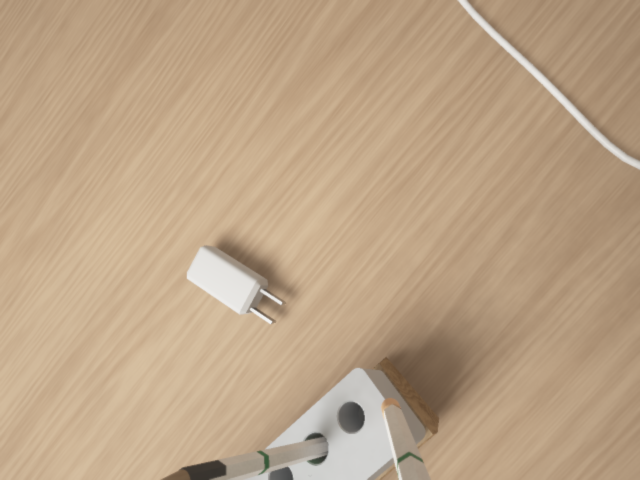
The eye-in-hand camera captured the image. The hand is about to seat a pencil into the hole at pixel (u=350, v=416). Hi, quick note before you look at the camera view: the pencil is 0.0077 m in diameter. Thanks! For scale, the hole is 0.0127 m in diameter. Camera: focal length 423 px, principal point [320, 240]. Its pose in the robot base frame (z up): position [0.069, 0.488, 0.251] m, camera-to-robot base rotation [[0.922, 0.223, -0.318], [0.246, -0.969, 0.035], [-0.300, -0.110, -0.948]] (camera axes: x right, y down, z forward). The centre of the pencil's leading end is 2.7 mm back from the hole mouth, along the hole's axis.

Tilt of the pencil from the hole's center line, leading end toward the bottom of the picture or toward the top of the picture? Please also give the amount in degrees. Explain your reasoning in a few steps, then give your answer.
Leading end at [390, 407]
50 mm back along its center line: [403, 447]
If it were straight, that would be at [340, 413]
The difference has a component of 41.7 px toward the bottom of the picture
At about 3.57 px/mm, that's 41.7 / 3.57 = 11.7 mm
Its tail end leans asin(11.7 / 50) = 14° that way, so its leading end points toward the top of the picture
Final answer: Up, 14 deg
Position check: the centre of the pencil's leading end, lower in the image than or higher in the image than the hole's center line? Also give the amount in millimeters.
Higher, 1.8 mm
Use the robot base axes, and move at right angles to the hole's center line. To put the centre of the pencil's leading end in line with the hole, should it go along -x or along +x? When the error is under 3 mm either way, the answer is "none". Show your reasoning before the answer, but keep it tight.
Move toward the bottom of the picture ≈ 1.8 mm, along [0.44, -0.87, 0.23]
Move to the far side ≈ 19.5 mm, along [-0.87, -0.47, -0.13]
x: 1.8 × 0.44 + 19.5 × -0.87 = -16.2 mm
Final answer: -x
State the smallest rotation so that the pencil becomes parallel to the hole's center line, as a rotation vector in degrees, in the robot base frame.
[-3, -24, 3]
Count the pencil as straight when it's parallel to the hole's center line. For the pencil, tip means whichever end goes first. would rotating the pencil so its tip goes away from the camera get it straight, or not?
no
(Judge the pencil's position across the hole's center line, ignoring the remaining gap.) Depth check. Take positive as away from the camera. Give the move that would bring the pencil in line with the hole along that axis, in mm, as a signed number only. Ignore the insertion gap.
+19.5
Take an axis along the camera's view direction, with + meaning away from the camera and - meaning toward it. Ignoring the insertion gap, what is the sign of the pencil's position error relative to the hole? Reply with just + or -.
-
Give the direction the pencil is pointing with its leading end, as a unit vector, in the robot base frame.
[-0.20, -0.09, -0.98]
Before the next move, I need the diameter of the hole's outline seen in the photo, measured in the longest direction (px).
31 px
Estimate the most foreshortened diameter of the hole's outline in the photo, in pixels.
26 px
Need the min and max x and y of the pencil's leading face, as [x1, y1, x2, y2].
[383, 400, 397, 414]
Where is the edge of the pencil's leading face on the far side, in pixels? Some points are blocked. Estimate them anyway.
[383, 408]
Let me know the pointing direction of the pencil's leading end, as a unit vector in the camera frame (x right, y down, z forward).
[0.09, 0.15, 0.98]
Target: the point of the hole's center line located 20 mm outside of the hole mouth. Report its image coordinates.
[331, 419]
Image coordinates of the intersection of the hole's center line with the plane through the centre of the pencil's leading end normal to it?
[348, 417]
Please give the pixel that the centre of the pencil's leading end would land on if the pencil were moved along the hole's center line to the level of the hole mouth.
[392, 406]
